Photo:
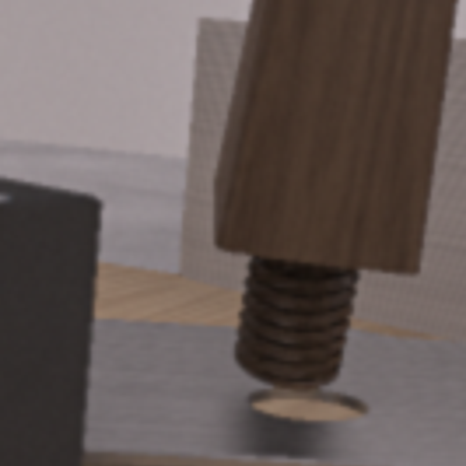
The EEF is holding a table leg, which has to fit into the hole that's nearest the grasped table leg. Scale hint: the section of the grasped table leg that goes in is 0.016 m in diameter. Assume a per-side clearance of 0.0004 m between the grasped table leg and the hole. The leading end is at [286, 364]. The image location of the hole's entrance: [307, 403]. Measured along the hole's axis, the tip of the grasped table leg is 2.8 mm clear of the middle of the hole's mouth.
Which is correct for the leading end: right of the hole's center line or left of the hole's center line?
left

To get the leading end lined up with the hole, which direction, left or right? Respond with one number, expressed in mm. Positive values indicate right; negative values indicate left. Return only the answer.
3.4

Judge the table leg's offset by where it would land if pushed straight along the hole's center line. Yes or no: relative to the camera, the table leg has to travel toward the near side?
Yes

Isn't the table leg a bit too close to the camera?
No

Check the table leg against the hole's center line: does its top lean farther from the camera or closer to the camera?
closer

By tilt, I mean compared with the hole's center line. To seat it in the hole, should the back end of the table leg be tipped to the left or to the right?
left

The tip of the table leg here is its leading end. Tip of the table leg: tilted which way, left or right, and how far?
5.1° to the left
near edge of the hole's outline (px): [307, 419]
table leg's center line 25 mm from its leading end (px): [315, 202]
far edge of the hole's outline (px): [308, 388]
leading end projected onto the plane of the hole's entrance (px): [284, 384]
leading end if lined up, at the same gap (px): [309, 382]
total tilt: 15.1°
